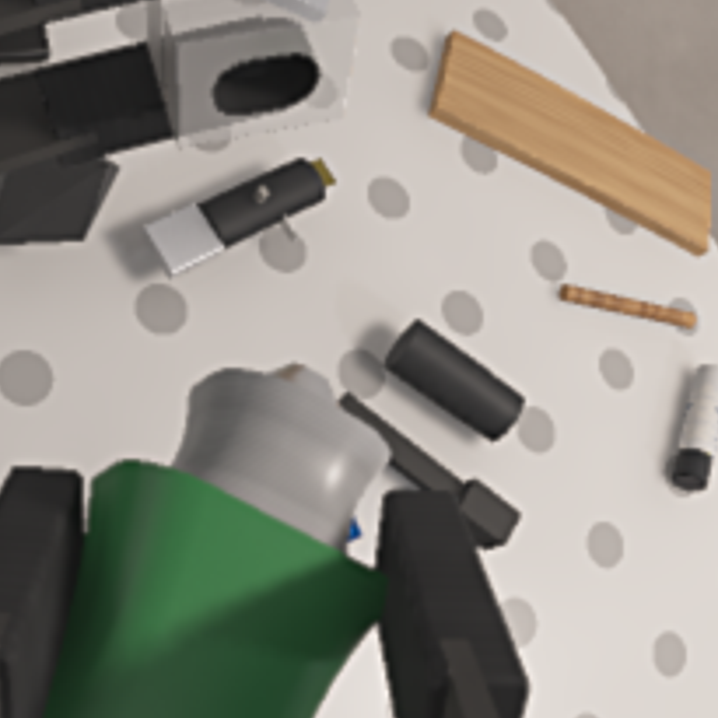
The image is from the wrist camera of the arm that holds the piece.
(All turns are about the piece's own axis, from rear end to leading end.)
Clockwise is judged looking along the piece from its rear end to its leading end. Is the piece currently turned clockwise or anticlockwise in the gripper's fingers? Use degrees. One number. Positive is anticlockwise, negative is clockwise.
-23
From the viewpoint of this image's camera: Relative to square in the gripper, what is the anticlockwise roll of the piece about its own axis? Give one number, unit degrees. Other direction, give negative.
-23
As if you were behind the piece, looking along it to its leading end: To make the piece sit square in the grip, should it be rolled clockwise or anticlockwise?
Anticlockwise
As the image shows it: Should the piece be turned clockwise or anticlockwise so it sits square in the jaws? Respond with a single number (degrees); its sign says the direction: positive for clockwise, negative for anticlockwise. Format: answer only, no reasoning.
-23
